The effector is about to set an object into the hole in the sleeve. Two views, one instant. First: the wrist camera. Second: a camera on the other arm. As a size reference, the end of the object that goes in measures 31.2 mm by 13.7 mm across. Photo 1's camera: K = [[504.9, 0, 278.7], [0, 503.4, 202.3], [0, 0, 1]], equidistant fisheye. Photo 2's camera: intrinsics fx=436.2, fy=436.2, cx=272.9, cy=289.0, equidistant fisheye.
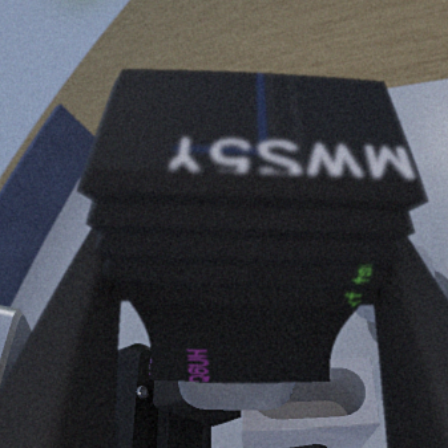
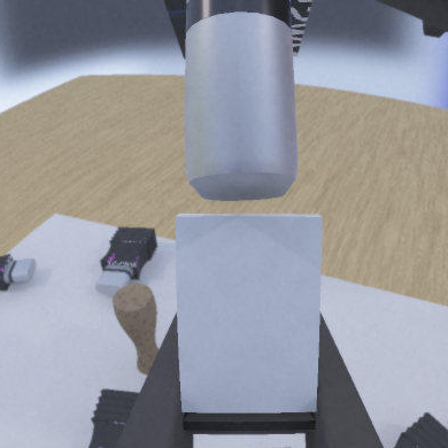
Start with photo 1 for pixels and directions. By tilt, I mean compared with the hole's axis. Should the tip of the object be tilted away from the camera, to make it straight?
Yes

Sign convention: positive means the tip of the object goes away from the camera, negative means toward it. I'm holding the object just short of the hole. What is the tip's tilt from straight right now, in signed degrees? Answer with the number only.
-3

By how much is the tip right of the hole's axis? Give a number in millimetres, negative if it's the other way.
-21

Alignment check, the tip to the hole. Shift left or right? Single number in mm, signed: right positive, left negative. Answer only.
21

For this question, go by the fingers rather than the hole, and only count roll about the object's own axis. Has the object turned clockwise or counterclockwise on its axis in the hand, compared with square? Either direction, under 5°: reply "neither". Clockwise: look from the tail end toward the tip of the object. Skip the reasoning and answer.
neither

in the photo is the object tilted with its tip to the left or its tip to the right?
left

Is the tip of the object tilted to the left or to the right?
The tip is tilted to the left.

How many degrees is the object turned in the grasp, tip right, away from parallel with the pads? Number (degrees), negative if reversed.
-3

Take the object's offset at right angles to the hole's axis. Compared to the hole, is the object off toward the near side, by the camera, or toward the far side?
Toward the near side, 2 mm.

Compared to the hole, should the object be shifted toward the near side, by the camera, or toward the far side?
Toward the far side, 2 mm.
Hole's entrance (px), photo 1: [309, 393]
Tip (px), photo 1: [235, 388]
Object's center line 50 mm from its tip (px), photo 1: [242, 288]
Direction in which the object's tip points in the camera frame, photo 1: [-0.10, 0.69, 0.71]
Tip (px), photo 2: [243, 189]
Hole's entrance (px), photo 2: [248, 215]
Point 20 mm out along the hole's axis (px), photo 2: [250, 112]
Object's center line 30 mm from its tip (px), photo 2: [238, 4]
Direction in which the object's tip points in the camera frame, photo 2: [0.03, 0.99, 0.10]
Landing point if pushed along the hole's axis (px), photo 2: [242, 213]
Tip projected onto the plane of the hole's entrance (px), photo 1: [236, 392]

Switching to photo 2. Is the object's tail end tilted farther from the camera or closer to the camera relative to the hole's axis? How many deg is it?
Farther, 3°

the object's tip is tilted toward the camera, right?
yes
